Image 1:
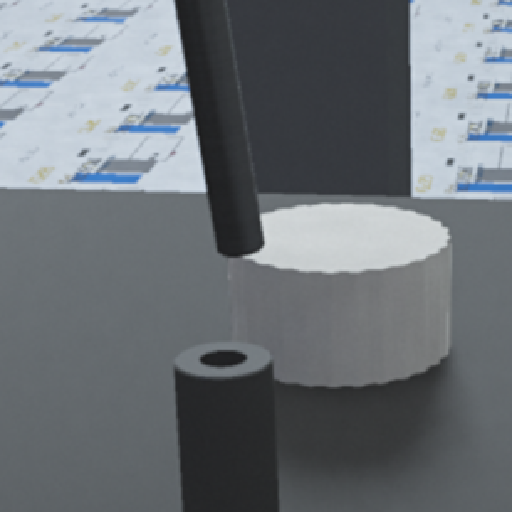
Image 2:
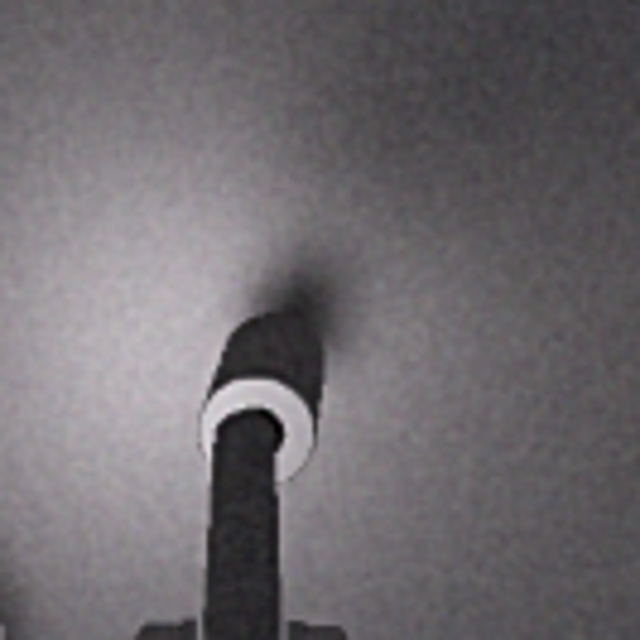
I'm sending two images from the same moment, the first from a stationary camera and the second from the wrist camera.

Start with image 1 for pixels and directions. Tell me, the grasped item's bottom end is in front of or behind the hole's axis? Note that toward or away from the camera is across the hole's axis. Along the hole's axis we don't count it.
In front
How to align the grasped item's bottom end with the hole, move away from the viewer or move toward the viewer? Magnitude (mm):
7.0 mm away
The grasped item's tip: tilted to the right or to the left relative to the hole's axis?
Right
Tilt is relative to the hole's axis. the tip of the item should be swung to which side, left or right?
left
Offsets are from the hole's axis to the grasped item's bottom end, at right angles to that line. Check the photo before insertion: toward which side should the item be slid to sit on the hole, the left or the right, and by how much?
The left, 4.3 mm
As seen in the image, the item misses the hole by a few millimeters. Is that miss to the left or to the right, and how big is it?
To the right, 4.3 mm
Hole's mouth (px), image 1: (223, 358)
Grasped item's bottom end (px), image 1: (241, 250)
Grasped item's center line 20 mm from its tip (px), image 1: (223, 144)
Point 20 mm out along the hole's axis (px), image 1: (218, 258)
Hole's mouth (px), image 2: (256, 433)
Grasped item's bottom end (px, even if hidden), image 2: (244, 436)
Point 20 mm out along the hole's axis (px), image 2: (244, 480)
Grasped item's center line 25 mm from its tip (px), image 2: (243, 518)
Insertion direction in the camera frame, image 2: [0.16, -0.31, 0.94]
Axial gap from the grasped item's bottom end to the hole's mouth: 23.6 mm
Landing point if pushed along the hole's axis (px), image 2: (258, 383)
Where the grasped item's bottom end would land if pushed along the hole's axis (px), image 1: (247, 371)
